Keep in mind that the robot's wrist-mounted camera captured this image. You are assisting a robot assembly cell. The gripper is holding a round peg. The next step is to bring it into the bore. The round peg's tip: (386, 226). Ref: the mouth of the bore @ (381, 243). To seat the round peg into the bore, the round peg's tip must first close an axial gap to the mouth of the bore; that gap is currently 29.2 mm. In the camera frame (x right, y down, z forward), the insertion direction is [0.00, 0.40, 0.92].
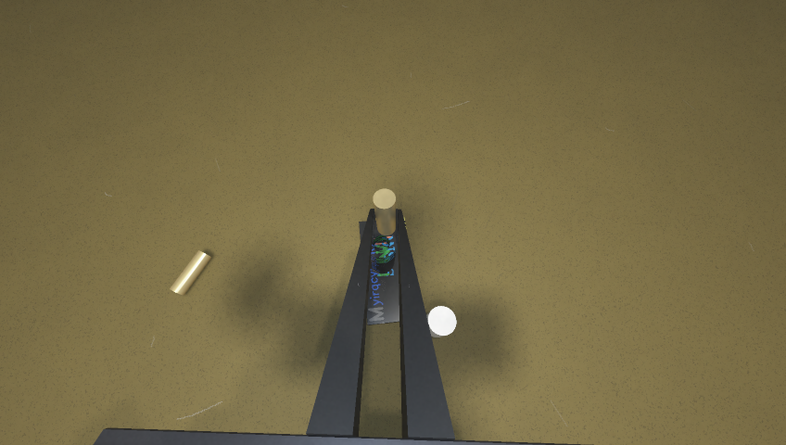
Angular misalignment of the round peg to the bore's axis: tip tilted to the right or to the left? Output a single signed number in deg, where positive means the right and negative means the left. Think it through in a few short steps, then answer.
Tip at (386, 226)
30 mm back along its center line: (384, 203)
If it were straight, that would be at (387, 203)
The difference has a component of 2.6 px to the left
At about 1.96 px/mm, that's 2.6 / 1.96 = 1.3 mm
Its top leans asin(1.3 / 30) = 2° that way, so its tip points to the right
Final answer: +2

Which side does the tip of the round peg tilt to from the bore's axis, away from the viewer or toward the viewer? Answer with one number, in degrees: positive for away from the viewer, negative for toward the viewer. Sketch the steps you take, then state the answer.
If it were straight, the round peg would be seen about 24° from end-on
It's seen about 24° from end-on
Its top leans 24 - 24 = 0°
Final answer: 0

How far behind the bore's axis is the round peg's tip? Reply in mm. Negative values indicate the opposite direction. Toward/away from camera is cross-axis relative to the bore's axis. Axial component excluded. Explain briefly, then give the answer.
Tip at (386, 226), bore at (381, 243)
Gap along the axis ≈ 29.2 mm
Pushed straight in, it lands at (385, 243)
Its miss has a component of 0.5 px toward the viewer
Scale that way ≈ 1.35 px/mm
Offset = 0.5 / 1.35 = 0.4 mm
Final answer: -0.4

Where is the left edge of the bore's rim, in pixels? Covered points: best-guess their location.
(372, 242)

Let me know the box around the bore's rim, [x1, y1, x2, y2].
[372, 235, 389, 251]

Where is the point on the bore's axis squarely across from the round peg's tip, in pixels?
(381, 226)
